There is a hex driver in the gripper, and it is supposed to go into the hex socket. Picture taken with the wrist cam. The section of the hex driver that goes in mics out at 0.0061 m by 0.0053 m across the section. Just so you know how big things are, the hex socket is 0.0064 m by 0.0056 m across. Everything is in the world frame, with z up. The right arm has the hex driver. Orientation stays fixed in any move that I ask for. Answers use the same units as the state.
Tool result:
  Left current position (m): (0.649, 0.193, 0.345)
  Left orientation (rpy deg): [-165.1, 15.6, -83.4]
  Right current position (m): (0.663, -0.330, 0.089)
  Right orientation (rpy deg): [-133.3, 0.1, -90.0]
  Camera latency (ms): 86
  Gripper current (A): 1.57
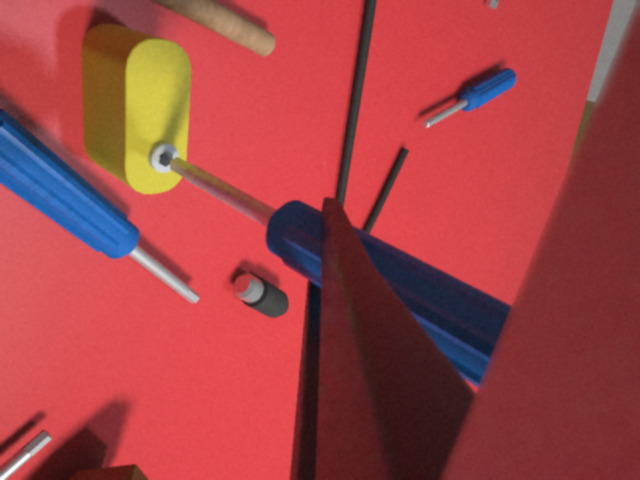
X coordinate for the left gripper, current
0.649
